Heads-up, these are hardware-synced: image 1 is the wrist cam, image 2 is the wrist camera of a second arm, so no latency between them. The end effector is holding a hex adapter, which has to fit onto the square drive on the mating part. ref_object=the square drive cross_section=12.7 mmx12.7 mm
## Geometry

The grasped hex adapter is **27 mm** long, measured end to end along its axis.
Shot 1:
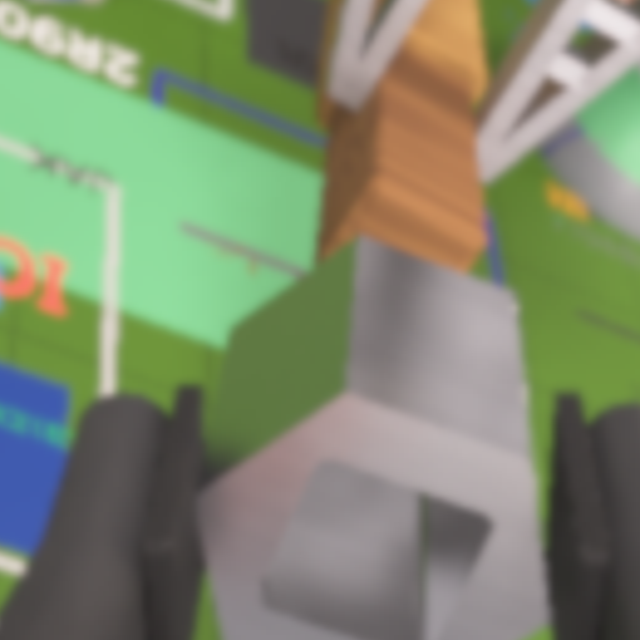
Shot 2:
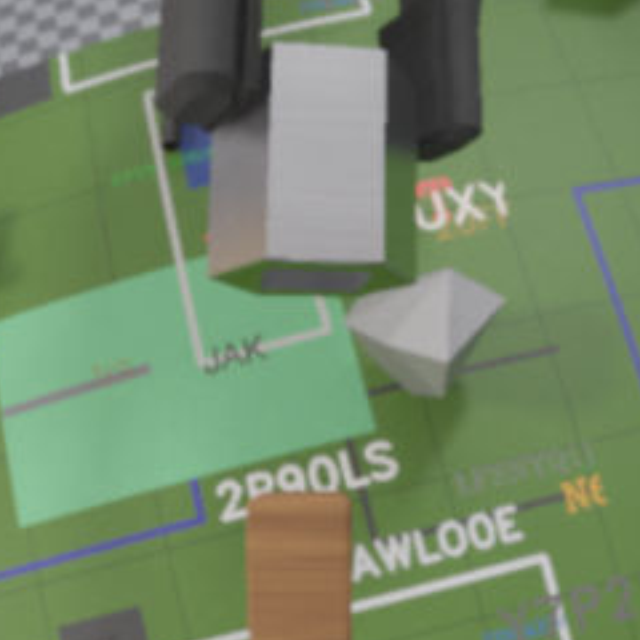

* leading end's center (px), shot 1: (382, 382)
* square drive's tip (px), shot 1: (398, 263)
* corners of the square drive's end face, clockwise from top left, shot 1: (378, 191), (476, 245), (417, 333), (321, 281)
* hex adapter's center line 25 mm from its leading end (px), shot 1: (374, 544)
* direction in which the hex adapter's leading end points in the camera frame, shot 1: [0.07, -0.37, 0.93]
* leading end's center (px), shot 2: (313, 280)
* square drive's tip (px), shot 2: (300, 493)
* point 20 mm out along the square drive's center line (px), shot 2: (300, 334)
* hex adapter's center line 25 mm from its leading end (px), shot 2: (317, 99)
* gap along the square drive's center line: 26.8 mm
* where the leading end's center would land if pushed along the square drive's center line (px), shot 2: (314, 493)
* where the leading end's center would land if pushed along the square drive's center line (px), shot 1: (386, 250)
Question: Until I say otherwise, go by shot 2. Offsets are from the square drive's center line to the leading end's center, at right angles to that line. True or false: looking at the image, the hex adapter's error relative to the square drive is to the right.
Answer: True
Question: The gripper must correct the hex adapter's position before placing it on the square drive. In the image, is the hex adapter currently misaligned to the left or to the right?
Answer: To the right
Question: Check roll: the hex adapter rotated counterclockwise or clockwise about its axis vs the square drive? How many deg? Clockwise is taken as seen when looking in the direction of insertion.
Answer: counterclockwise, 8.7°
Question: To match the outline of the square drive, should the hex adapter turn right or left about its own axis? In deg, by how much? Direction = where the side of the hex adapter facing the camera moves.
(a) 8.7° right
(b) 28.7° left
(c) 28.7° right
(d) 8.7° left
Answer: d
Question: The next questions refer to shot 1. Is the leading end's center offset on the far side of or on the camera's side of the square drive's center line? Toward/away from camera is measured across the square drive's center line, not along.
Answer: camera's side
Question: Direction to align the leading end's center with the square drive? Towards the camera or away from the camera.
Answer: away
